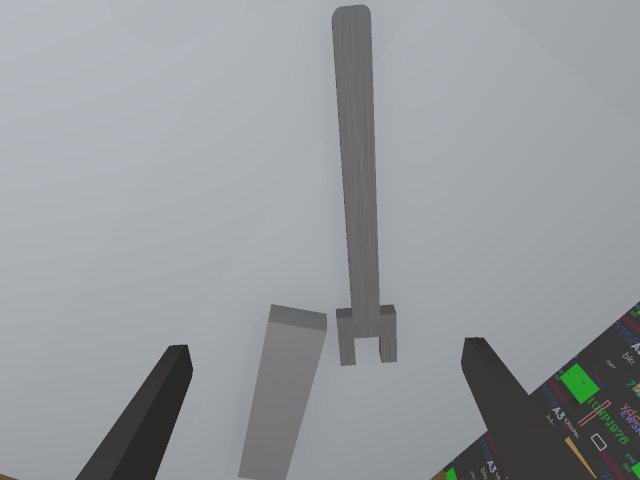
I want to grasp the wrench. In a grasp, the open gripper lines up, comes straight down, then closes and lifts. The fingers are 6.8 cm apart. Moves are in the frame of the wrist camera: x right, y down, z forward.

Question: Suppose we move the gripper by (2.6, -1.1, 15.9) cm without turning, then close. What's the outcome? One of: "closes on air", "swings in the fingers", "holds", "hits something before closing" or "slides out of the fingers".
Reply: holds

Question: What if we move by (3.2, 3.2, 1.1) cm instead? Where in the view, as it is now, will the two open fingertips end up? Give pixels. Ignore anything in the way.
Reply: (319, 457) and (562, 452)

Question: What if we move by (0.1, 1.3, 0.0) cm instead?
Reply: (192, 409) and (465, 403)

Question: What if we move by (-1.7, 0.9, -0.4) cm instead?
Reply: (112, 400) and (396, 393)

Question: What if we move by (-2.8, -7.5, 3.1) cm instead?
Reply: (137, 103) and (341, 96)
